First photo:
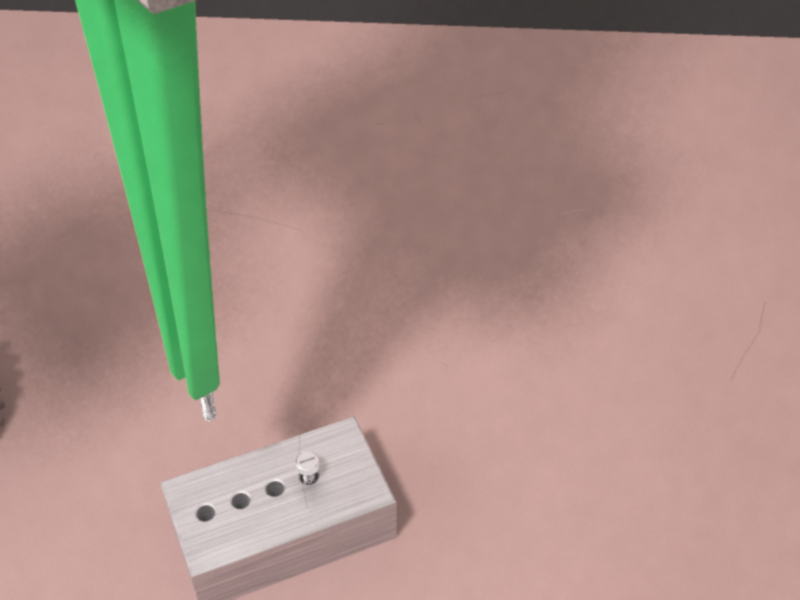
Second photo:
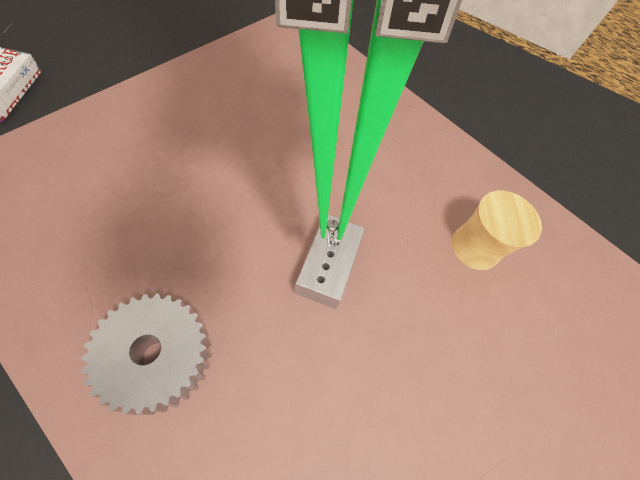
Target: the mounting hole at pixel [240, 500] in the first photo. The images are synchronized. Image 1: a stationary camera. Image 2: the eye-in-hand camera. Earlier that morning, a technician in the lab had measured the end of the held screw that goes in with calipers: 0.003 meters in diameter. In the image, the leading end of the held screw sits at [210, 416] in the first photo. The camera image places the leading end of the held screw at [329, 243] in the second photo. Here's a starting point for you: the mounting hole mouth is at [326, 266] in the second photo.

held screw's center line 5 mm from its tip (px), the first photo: [207, 401]
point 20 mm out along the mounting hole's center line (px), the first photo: [231, 455]
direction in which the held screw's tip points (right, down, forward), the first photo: [-0.01, 0.73, 0.68]
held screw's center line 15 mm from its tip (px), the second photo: [332, 227]
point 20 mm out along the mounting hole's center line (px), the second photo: [330, 252]
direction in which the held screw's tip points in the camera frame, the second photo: [-0.05, 0.51, 0.86]
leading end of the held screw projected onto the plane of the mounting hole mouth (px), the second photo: [321, 269]
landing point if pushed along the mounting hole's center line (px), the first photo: [227, 497]

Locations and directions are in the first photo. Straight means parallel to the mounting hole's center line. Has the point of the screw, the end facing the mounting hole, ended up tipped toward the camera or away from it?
Toward the camera

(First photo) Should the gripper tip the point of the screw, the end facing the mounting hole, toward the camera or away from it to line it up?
Away from it

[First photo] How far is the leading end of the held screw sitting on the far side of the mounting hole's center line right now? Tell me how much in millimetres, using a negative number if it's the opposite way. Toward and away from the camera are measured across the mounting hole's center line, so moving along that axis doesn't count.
1.5

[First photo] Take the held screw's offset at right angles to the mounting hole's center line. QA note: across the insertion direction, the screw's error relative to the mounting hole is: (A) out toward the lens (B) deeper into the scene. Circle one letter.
B

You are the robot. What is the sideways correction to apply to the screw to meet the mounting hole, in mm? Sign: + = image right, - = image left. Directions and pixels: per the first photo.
+3.0 mm

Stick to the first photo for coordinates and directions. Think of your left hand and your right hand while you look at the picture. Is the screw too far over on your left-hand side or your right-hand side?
It's too far over on the left-hand side.

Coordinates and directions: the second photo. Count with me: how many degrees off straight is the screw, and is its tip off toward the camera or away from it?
3 degrees, toward the camera.

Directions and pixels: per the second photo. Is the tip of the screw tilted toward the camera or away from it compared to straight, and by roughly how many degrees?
Toward the camera, 3°
